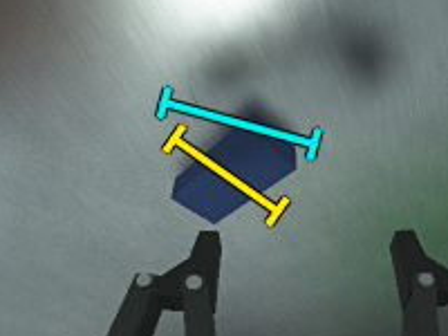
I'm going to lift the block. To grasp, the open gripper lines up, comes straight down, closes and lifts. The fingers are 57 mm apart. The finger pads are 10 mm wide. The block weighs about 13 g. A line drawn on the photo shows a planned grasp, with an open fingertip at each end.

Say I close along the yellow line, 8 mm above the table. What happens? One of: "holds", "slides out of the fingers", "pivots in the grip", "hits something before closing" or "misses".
holds
